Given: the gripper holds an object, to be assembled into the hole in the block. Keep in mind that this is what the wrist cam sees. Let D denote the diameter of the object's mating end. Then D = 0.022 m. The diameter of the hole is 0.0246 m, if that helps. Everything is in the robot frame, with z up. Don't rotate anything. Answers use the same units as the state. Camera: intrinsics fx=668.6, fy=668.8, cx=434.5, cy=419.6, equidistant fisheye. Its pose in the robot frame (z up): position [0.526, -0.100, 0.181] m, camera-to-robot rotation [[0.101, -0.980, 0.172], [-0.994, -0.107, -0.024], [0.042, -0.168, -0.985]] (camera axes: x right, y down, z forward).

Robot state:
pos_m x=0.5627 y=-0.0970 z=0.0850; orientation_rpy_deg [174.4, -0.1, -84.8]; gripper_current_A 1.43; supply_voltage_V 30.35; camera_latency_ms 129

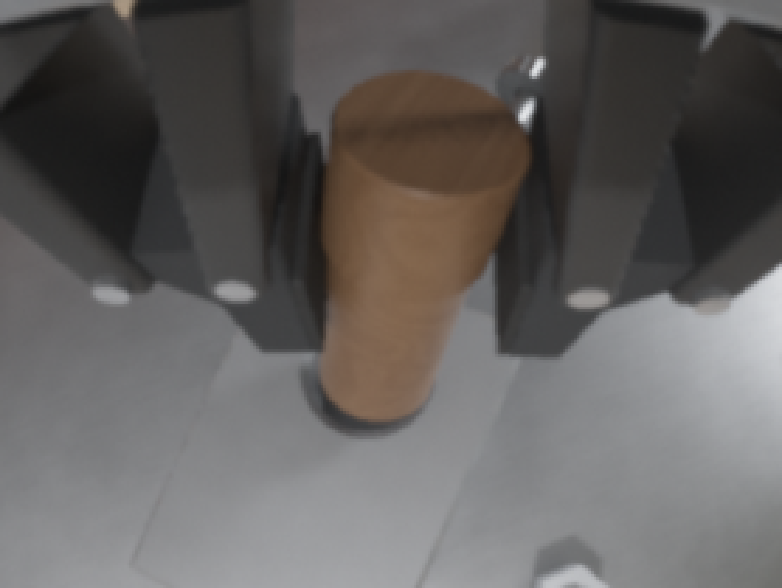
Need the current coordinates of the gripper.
x=0.5627 y=-0.0970 z=0.0850
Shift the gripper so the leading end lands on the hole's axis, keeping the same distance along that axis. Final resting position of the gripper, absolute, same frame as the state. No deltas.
x=0.5644 y=-0.0944 z=0.0850
